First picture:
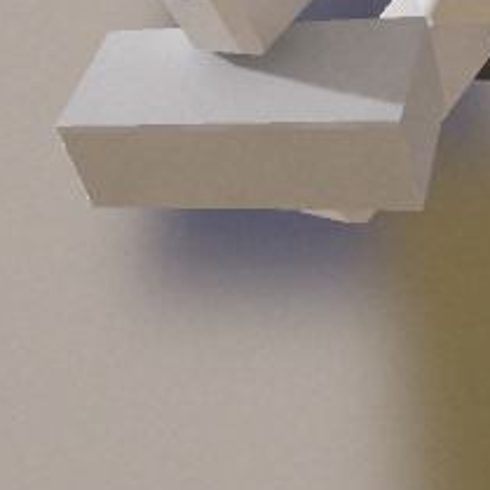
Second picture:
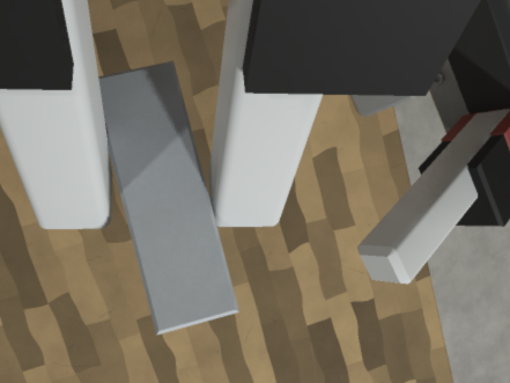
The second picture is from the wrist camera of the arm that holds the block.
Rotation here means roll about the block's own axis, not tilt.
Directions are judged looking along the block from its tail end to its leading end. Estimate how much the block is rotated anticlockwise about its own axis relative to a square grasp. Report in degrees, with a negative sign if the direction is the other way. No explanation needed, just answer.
14
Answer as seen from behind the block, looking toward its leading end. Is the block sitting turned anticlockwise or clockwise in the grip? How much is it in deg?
14° anticlockwise
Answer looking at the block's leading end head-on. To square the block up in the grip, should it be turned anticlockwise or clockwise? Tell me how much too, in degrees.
14° anticlockwise
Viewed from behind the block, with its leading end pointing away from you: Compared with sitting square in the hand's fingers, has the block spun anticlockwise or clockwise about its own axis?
Anticlockwise
